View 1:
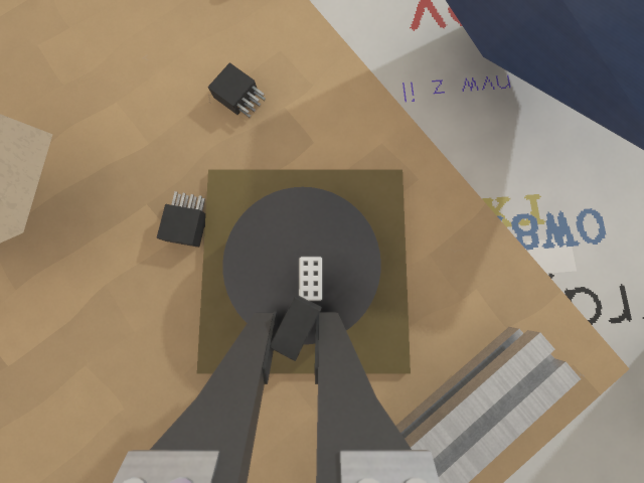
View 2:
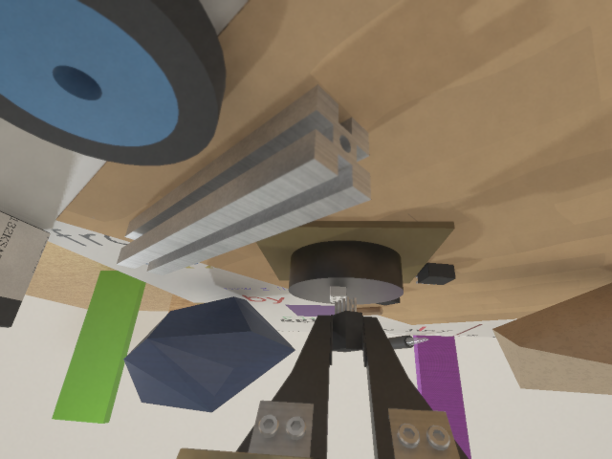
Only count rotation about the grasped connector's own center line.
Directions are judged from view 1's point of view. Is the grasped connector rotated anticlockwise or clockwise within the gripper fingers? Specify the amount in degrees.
Clockwise, 27 degrees

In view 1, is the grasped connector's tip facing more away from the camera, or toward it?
Away

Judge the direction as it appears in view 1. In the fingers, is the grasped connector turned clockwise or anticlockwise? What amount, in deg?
Clockwise, 27 degrees
